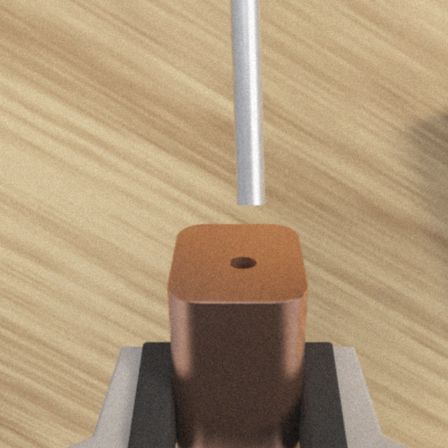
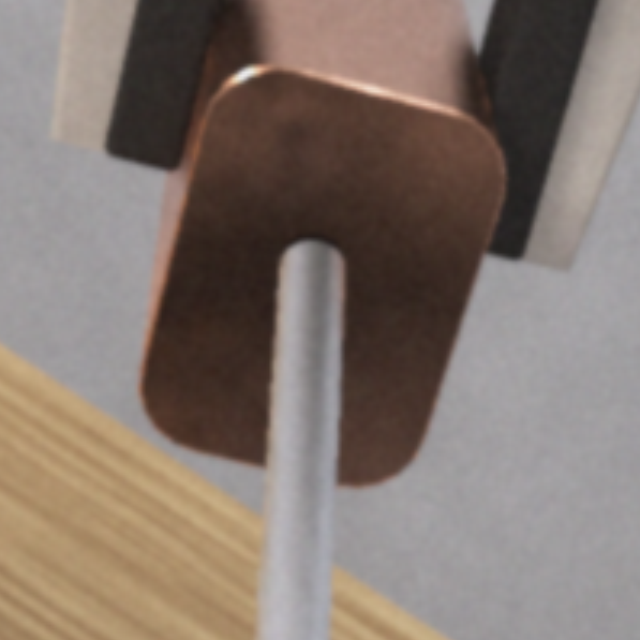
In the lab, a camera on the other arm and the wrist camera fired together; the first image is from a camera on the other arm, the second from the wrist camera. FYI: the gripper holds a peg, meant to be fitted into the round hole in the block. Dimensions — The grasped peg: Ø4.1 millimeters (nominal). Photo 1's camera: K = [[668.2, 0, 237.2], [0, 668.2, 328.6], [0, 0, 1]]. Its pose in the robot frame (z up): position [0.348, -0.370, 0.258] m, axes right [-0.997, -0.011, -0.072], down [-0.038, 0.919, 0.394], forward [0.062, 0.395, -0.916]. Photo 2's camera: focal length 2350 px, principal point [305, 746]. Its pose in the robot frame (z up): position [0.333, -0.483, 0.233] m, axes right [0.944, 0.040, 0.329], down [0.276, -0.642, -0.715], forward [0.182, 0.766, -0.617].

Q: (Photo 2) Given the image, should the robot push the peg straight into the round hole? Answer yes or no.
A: No. Tilt the peg's tail end 3.0 degrees right and 17.5 degrees closer to the camera, pivoting on its tip. Shift the peg 4 mm farther from the camera. Then guide it straight in.

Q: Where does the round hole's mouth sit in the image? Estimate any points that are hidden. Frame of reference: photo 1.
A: [242, 262]

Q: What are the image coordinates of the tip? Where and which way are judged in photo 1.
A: [251, 204]

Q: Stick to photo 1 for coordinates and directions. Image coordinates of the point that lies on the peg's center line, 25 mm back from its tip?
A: [245, 16]

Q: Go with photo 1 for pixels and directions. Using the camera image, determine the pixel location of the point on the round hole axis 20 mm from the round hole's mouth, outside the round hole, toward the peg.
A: [243, 135]

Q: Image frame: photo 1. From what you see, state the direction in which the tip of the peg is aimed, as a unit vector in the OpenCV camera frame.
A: [0.04, 0.97, 0.24]

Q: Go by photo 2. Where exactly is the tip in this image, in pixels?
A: [312, 267]

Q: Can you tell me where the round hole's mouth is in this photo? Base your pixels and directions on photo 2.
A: [312, 263]

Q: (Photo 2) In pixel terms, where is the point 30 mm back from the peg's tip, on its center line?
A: [293, 608]

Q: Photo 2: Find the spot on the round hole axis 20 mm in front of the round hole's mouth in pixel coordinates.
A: [316, 379]

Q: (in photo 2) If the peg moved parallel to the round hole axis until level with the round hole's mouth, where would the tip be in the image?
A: [310, 208]

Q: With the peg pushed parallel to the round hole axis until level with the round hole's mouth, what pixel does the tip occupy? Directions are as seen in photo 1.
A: [250, 273]
